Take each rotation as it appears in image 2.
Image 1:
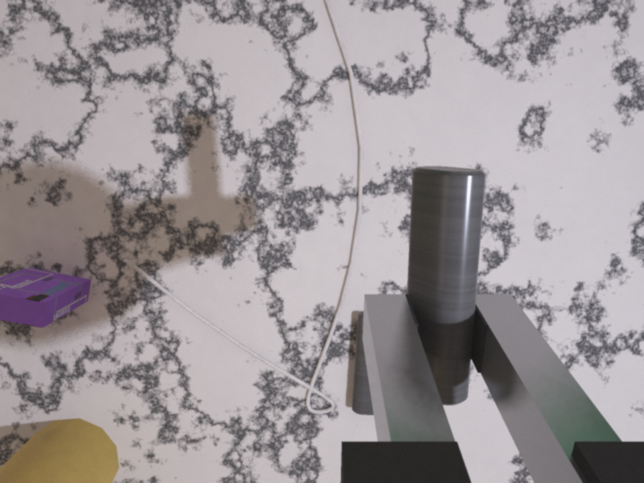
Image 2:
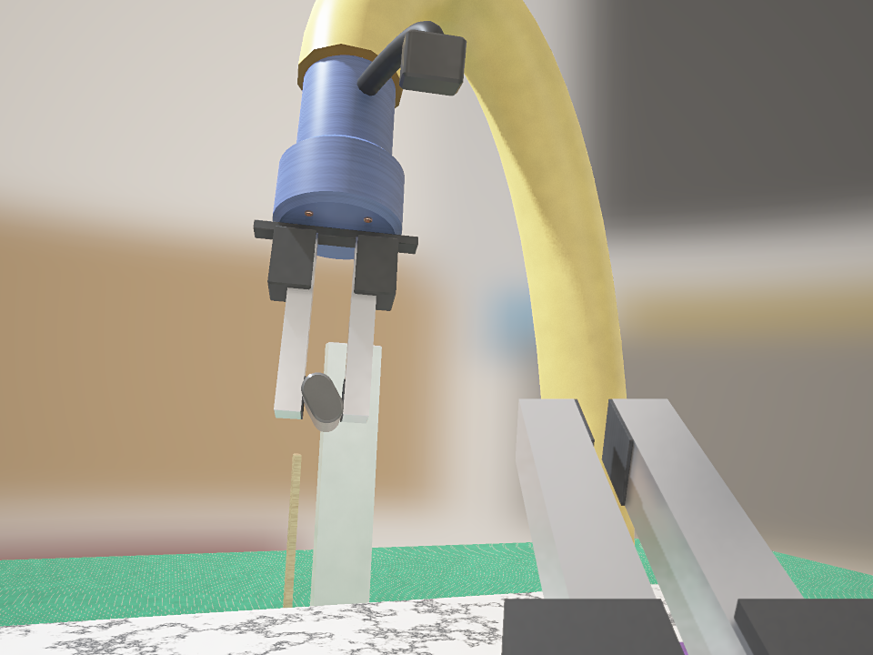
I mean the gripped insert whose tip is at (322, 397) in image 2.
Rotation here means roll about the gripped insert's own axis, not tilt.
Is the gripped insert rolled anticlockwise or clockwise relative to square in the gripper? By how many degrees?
Anticlockwise, 32 degrees
